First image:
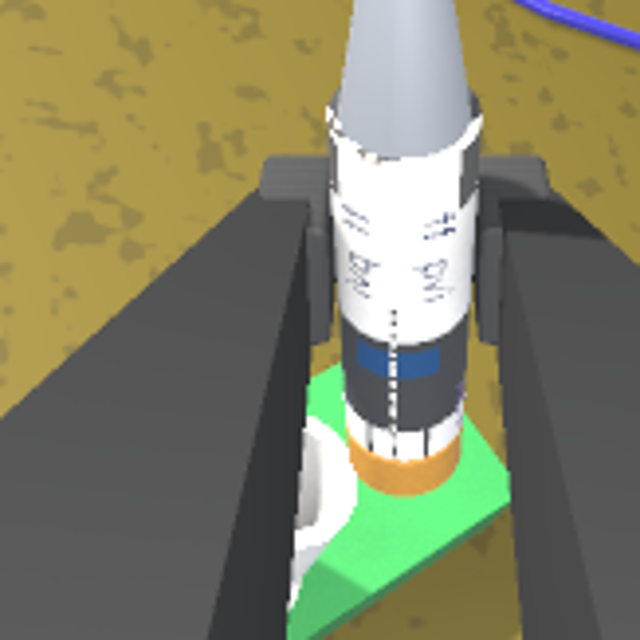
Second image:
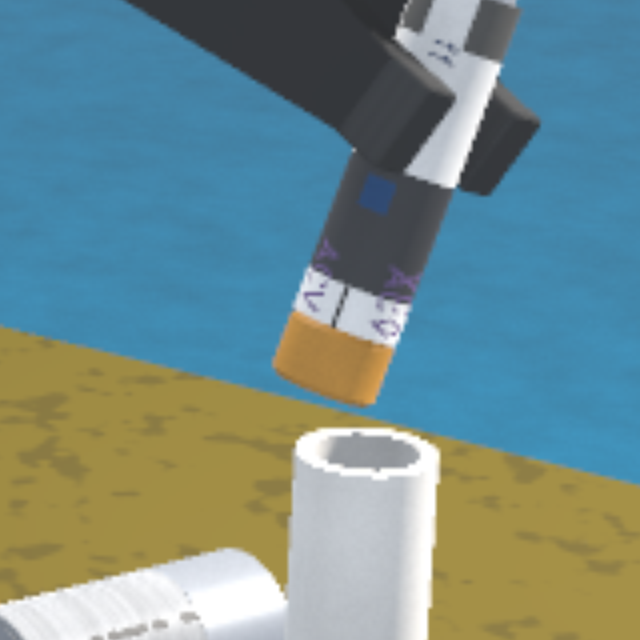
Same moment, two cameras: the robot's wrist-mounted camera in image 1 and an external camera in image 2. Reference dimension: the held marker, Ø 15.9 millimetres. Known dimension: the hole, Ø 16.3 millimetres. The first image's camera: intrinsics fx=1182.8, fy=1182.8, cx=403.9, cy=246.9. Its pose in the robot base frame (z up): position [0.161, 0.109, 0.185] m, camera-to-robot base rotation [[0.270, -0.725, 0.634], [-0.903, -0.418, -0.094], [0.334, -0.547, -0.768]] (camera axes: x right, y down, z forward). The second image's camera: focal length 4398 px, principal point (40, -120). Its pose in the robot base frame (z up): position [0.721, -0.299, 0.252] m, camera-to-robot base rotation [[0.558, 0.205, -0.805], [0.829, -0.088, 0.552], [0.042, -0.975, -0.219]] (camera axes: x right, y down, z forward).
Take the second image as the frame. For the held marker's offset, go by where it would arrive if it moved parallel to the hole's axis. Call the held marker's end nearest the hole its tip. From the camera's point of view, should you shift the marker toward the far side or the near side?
The far side
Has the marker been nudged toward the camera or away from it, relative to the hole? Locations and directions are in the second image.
Toward it
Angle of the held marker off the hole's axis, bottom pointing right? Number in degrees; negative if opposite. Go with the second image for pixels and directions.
-17
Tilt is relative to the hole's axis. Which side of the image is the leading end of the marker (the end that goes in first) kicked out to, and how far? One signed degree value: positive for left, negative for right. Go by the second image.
17°
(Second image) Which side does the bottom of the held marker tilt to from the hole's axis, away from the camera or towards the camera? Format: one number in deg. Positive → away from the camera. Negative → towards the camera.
-12
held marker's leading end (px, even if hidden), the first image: (404, 451)
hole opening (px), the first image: (288, 476)
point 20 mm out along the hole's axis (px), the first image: (326, 416)
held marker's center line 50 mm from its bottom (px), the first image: (404, 197)
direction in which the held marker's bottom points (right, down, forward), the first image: [0.00, 0.68, 0.73]
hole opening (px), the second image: (366, 451)
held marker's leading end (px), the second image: (320, 389)
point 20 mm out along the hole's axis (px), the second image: (374, 323)
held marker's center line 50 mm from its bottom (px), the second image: (441, 67)
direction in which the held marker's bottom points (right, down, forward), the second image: [-0.35, 0.94, 0.03]
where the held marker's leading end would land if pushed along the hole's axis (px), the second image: (315, 474)
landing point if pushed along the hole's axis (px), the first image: (375, 487)
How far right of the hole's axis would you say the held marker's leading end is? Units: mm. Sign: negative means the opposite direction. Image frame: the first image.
+13
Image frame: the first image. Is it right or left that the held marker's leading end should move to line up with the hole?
left
